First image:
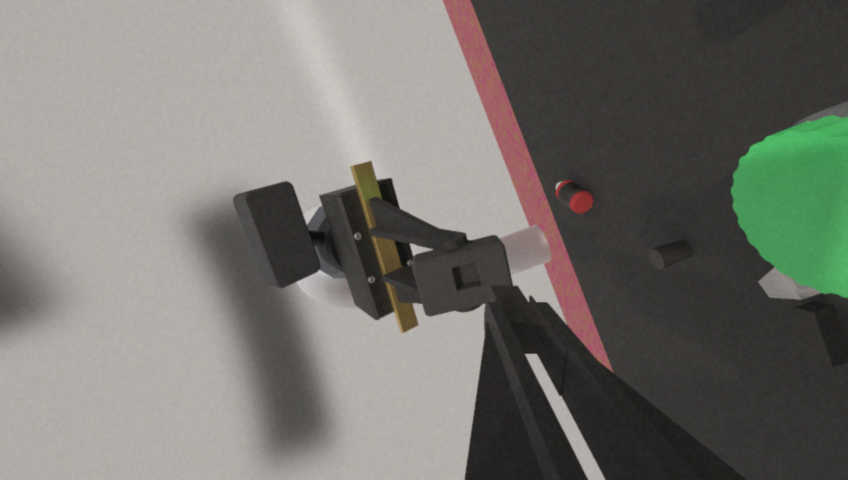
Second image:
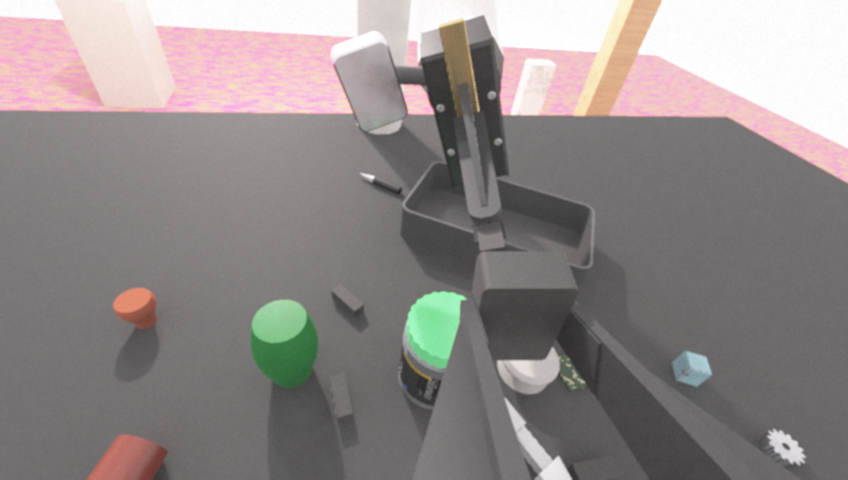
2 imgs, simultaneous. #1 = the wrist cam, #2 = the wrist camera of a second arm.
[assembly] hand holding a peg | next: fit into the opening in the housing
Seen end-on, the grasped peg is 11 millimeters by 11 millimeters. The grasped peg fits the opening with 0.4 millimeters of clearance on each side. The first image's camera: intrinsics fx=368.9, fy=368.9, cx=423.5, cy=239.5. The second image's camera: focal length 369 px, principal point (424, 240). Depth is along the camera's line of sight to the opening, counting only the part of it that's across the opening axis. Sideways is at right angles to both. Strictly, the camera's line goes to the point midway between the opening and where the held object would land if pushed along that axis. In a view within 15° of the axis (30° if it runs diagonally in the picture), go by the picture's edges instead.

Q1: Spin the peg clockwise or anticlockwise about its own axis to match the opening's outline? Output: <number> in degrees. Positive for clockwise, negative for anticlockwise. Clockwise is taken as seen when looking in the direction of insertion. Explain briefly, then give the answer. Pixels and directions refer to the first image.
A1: Across its tip, its midline runs from (489, 298) to (516, 298)
Matched to the opening, that would run from (489, 301) to (516, 295)
So it's rolled about 15° clockwise
=> -15

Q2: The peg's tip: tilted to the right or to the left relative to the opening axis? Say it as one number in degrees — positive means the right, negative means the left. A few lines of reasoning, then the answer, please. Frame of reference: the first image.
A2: Tip at (503, 298)
30 mm back along its center line: (522, 335)
If it were straight, that would be at (522, 335)
The difference has a component of 0.0 px to the right
At about 3.14 px/mm, that's 0.0 / 3.14 = 0.0 mm
Its tail end leans asin(0.0 / 30) = 0° that way
=> 0

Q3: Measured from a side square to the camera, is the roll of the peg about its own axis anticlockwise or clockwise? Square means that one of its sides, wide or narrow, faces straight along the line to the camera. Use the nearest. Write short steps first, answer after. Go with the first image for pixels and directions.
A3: Across its tip, its midline runs from (489, 298) to (516, 298)
Square to the camera, that would run from (490, 304) to (515, 292)
So it's rolled about 28° clockwise
=> Clockwise

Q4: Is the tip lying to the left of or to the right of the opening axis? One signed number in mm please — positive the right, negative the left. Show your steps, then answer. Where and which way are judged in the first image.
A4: Tip at (503, 298), opening at (467, 276)
Gap along the axis ≈ 28.6 mm
Pushed straight in, it lands at (490, 274)
Its miss has a component of 22.8 px to the right
Scale that way ≈ 2.11 px/mm
Offset = 22.8 / 2.11 = 10.8 mm
=> 10.8

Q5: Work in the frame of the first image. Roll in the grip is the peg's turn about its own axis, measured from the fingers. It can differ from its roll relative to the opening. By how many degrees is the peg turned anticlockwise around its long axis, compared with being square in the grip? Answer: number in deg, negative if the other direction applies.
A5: 0

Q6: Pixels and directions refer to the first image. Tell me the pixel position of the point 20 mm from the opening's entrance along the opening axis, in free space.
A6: (472, 293)

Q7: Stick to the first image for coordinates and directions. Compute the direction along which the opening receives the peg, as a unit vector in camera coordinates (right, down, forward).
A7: [0.00, -0.25, 0.97]

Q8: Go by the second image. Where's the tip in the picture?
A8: (494, 256)

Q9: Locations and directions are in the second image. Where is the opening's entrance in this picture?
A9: (504, 293)

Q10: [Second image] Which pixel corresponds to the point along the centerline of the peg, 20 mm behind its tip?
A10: (488, 226)

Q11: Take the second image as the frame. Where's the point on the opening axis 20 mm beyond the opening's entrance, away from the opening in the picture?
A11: (497, 254)

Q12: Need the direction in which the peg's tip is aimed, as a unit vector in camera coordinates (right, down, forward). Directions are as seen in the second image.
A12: [0.00, 0.71, -0.70]

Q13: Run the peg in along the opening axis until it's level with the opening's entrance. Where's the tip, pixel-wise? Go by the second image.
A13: (503, 310)

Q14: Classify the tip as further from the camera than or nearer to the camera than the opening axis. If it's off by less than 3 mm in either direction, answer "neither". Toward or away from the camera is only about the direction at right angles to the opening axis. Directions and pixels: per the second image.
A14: Further

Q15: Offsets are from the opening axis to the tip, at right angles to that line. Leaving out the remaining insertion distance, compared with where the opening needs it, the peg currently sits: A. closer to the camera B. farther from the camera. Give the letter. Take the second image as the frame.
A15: B
